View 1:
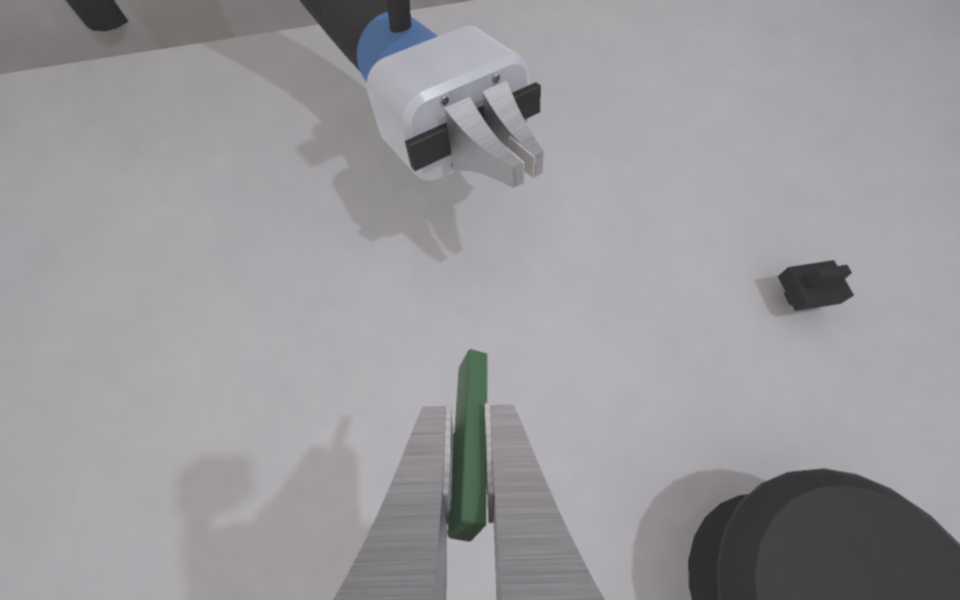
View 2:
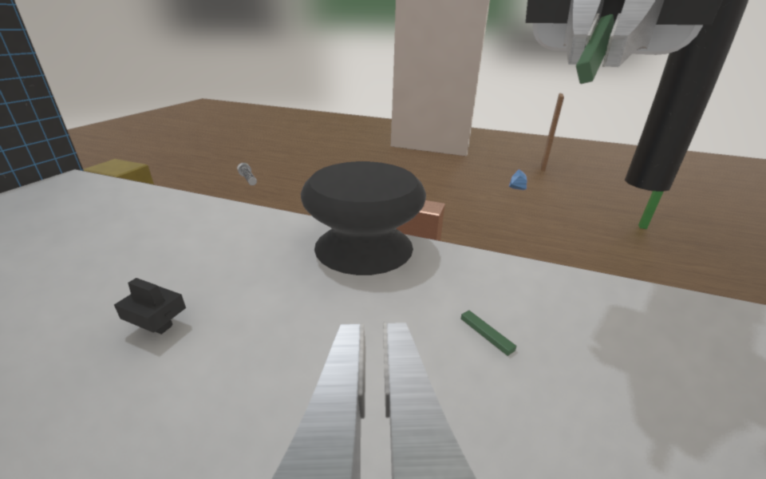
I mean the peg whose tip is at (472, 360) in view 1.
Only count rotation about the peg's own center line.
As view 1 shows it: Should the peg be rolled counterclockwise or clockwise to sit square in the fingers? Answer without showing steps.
counterclockwise
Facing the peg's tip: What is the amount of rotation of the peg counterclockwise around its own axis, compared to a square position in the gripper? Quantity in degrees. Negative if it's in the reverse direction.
22
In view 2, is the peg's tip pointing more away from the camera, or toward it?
toward
